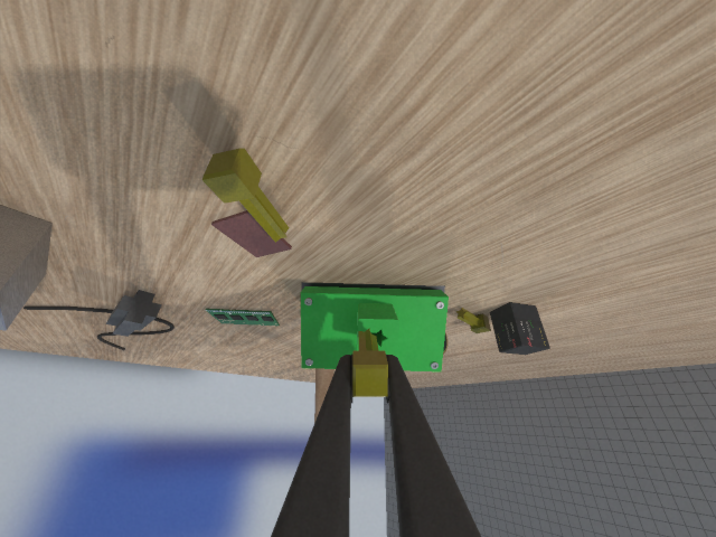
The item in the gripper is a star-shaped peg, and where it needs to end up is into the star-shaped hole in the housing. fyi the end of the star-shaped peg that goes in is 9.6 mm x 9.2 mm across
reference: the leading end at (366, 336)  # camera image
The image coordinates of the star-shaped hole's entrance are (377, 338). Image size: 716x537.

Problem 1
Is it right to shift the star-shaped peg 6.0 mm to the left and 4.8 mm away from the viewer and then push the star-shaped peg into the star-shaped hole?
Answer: No. That move goes the wrong way. Tilt the star-shaped peg's rear end 2° away from the viewer, pivoting on its leading end. Move the star-shaped peg 6.0 mm to the right and 4.8 mm away from the viewer. Then guide it straight in.
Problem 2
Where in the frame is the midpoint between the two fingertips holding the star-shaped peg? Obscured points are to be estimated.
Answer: (368, 357)
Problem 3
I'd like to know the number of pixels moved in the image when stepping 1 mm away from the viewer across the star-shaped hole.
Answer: 1.7
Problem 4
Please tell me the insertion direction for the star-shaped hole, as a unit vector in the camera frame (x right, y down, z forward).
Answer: [0.00, -0.19, 0.98]
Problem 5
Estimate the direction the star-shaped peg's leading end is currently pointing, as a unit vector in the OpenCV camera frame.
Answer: [0.00, -0.15, 0.99]
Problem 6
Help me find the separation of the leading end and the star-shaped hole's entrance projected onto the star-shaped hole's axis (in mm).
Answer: 6.1 mm
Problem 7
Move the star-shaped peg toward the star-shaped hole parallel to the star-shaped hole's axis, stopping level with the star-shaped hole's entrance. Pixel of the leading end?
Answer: (366, 331)
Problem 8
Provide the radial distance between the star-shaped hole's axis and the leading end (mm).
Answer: 7.6 mm
